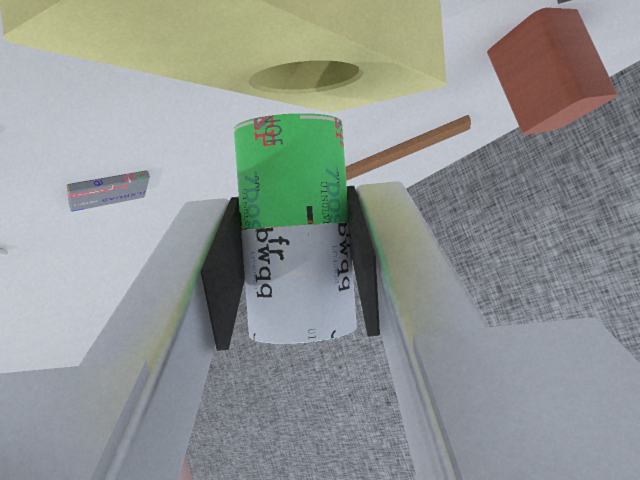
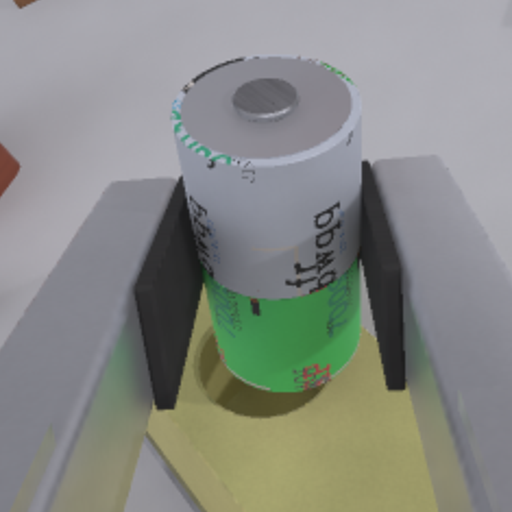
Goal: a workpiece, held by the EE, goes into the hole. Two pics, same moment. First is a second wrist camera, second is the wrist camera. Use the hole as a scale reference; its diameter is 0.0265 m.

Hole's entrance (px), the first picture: (306, 78)
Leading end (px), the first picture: (288, 125)
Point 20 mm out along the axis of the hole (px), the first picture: (312, 159)
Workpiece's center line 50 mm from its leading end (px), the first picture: (303, 332)
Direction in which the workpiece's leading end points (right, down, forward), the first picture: [-0.07, -1.00, -0.02]
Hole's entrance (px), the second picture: (265, 356)
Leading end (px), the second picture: (288, 333)
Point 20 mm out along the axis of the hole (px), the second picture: (255, 287)
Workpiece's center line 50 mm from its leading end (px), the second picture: (266, 103)
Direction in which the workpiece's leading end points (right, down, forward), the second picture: [0.04, 0.71, 0.71]
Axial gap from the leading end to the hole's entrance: 11.7 mm
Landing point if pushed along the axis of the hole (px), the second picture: (293, 372)
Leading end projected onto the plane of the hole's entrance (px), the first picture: (283, 75)
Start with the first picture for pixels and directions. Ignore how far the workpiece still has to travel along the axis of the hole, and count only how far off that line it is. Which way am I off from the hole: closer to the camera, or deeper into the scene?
Closer to the camera.
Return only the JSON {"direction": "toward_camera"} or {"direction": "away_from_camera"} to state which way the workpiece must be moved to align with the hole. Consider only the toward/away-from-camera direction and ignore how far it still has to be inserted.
{"direction": "away_from_camera"}
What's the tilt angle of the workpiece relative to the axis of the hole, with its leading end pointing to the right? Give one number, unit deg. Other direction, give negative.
+0.8
